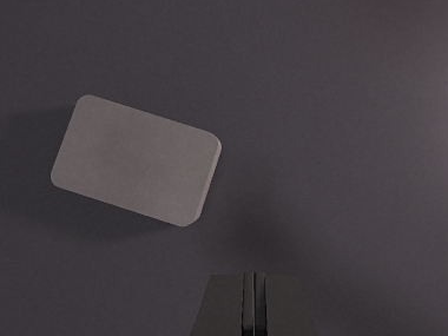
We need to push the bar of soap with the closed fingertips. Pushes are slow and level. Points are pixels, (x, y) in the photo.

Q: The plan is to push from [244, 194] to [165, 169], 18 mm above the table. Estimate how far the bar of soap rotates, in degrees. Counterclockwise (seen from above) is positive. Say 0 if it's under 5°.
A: 0
